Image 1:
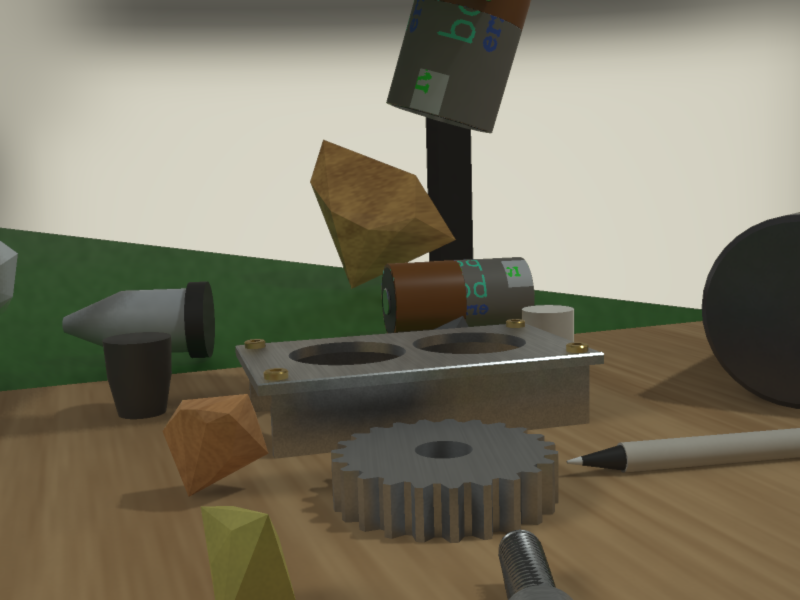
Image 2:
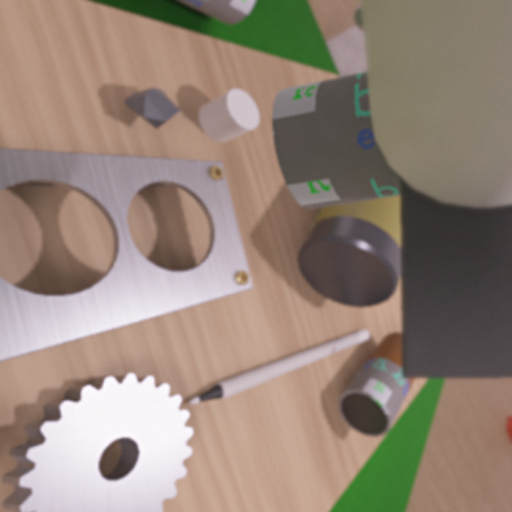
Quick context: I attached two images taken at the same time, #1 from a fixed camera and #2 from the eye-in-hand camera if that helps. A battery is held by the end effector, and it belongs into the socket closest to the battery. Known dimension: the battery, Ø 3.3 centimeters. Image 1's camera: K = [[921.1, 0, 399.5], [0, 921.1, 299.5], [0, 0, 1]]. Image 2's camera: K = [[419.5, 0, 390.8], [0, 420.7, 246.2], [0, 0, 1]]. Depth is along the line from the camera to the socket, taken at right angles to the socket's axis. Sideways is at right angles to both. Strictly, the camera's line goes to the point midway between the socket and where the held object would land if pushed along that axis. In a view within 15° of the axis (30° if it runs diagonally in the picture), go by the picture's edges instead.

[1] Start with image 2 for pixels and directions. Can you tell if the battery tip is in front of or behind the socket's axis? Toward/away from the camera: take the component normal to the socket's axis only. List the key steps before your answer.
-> Image 2: tip at [299, 150], socket at [175, 226]
Image 1: tip at [438, 119], socket at [469, 342]
Let g be the gap along the axis, d the offset away from image 2's camera, and s the offset downward in image 2
s ≈ -8.4 mm
In image 2 it looks 37.1 mm out along the axis: 0.6 g + 0.8 d + 0.03 s = 37.1
In image 1 it looks 66.9 mm out along the axis: 0.98 g + 0.11 d - 0.16 s = 66.9
Solving: g = 67.3 mm, d = -3.8 mm
Answer: in front
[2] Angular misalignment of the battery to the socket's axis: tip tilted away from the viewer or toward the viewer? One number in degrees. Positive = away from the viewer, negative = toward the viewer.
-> -14
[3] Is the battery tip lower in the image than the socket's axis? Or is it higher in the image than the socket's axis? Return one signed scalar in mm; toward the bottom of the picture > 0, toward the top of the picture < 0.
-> -8.4
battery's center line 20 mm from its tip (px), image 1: [457, 52]
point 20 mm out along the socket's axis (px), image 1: [467, 277]
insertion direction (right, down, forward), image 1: [0.03, 0.99, 0.14]
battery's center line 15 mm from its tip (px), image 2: [350, 141]
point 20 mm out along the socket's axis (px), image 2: [211, 213]
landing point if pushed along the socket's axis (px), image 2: [155, 207]
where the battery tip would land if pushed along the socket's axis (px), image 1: [443, 340]
